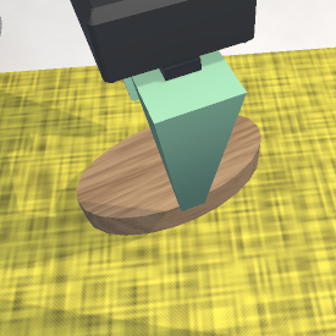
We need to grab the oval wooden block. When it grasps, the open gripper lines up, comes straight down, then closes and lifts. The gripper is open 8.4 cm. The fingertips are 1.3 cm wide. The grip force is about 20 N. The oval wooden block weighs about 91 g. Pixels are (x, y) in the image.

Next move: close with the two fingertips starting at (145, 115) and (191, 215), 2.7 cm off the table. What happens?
The fingers miss it, and close on air.
